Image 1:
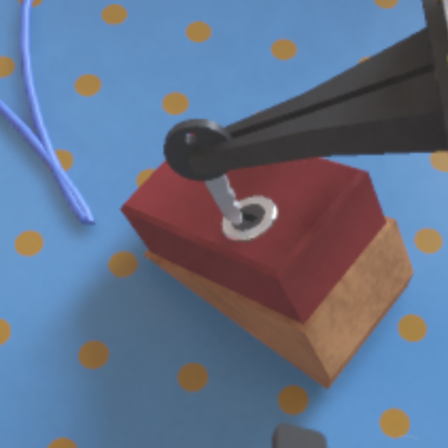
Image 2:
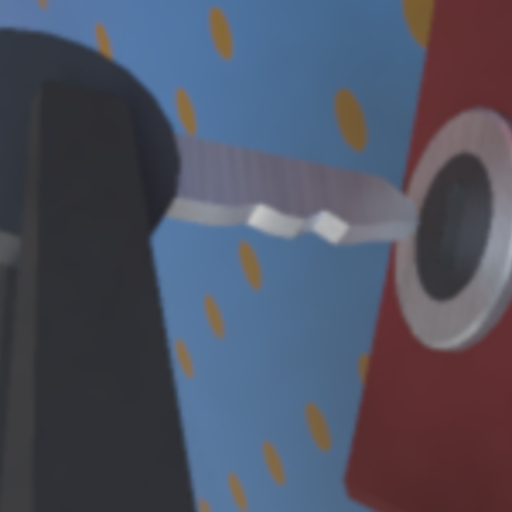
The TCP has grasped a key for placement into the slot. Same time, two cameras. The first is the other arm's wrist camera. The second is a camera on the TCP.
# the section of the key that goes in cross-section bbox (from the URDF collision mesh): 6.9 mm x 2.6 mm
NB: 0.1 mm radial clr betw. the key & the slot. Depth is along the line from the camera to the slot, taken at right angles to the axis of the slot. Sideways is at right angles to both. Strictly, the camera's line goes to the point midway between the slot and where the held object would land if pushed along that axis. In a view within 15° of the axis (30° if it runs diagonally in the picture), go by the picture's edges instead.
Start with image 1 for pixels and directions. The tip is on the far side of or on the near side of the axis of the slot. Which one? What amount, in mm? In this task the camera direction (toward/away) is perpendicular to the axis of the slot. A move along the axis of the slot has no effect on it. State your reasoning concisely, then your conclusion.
Image 1: tip at [239, 221], slot at [248, 217]
Image 2: tip at [410, 222], slot at [452, 226]
Let g be the gap along the axis, d the offset away from image 1's camera, and s the offset to the right in image 1
s ≈ -3.4 mm
In image 1 it looks 0.3 mm out along the axis: 0.77 g + 0.64 d = 0.3
In image 2 it looks 3.7 mm out along the axis: 0.88 g - 0.21 d - 0.44 s = 3.7
Solving: g = 2.0 mm, d = -2.0 mm
So: near side, 2.0 mm
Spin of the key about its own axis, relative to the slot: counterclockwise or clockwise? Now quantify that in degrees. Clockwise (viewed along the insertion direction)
counterclockwise, 40°
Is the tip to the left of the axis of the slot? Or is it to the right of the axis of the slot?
left
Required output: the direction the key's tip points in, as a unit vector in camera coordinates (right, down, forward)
[0.34, 0.56, 0.75]
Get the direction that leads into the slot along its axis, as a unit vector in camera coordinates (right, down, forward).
[0.34, 0.56, 0.75]
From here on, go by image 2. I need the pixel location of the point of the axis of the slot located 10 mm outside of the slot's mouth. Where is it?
[348, 206]
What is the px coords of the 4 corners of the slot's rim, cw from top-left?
[452, 184], [468, 185], [452, 269], [436, 267]
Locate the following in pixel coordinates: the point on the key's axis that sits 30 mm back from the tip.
[80, 155]
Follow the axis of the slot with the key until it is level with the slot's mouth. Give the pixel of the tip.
[430, 226]
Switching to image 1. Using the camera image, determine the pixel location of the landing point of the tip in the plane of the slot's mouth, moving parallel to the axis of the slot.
[241, 225]
